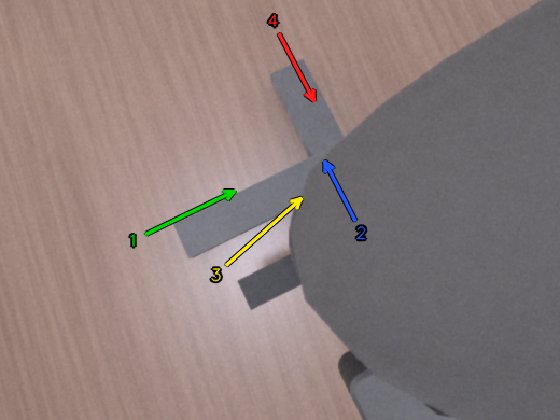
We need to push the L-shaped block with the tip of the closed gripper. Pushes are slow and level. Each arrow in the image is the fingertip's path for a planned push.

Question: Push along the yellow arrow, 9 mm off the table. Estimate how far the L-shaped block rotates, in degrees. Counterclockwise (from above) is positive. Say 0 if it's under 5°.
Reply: 0
